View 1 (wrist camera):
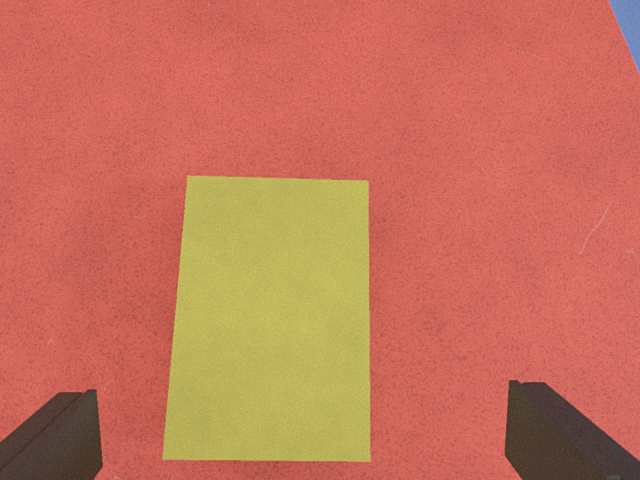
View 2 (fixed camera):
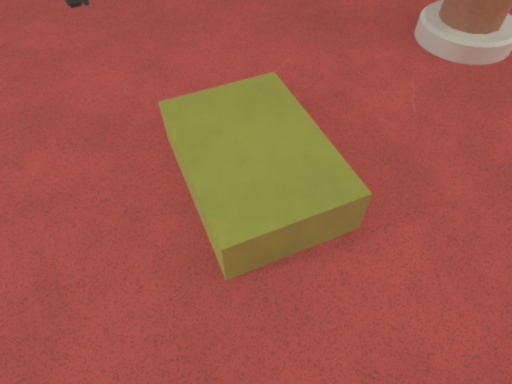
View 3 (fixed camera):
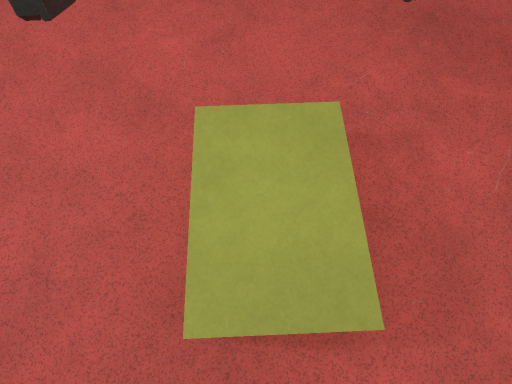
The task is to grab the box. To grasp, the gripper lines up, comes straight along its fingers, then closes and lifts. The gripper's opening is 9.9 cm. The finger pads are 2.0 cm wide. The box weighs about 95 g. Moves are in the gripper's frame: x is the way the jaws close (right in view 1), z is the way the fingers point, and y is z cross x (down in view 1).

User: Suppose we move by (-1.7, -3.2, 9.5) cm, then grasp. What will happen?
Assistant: The fingers miss it, and close on air.
